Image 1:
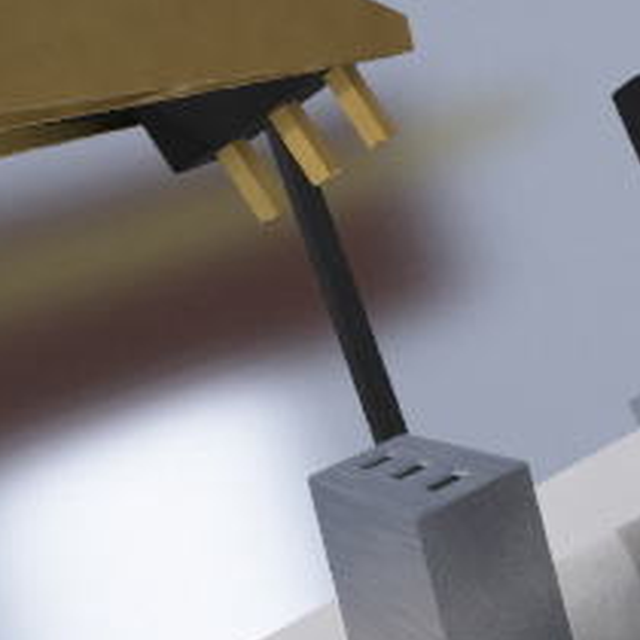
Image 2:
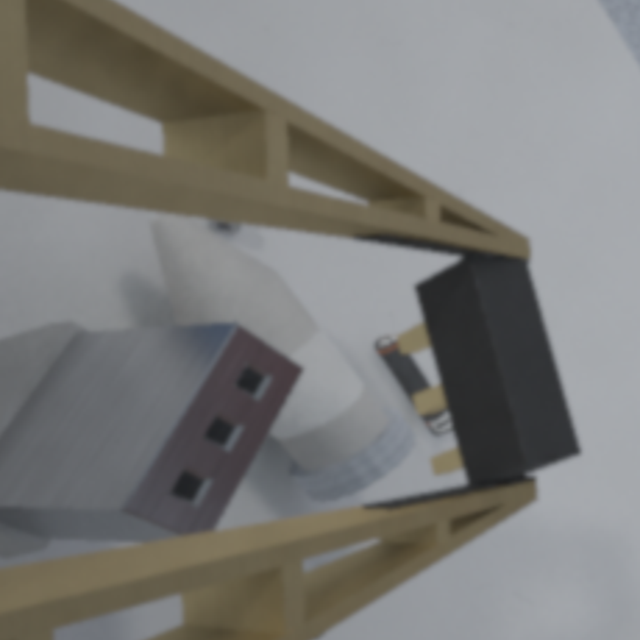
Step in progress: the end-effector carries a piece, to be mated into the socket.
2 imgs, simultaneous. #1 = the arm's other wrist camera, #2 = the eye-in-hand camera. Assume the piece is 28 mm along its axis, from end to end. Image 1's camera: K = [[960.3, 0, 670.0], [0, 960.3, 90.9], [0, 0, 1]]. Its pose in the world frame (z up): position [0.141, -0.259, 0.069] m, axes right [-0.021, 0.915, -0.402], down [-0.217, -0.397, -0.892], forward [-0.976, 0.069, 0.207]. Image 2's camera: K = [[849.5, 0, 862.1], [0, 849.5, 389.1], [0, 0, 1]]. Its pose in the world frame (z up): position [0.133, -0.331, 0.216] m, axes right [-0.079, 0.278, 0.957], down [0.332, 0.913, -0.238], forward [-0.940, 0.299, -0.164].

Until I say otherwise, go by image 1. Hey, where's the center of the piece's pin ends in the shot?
(328, 178)
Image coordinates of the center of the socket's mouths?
(409, 468)
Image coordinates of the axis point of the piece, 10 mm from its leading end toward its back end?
(294, 125)
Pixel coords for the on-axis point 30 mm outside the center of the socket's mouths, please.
(360, 277)
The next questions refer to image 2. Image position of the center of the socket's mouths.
(223, 431)
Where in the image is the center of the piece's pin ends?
(423, 404)
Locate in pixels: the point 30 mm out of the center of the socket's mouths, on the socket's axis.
(338, 430)
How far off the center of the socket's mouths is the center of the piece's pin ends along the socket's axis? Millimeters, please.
45.9 mm
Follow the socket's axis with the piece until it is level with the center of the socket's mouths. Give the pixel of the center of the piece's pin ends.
(244, 408)
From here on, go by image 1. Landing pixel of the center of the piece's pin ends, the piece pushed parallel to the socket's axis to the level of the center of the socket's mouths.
(400, 460)
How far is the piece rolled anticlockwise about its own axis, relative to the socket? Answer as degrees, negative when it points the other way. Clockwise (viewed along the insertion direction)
33
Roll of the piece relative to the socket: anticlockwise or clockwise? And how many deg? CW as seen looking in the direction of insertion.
33 deg anticlockwise
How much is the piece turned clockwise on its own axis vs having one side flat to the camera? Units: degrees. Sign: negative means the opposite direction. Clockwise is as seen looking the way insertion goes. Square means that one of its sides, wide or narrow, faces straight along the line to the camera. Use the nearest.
35
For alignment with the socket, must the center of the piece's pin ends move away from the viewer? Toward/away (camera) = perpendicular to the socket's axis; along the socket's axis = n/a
no
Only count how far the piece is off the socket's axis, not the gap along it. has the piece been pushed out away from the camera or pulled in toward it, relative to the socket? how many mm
pushed out away from the camera, 6.2 mm
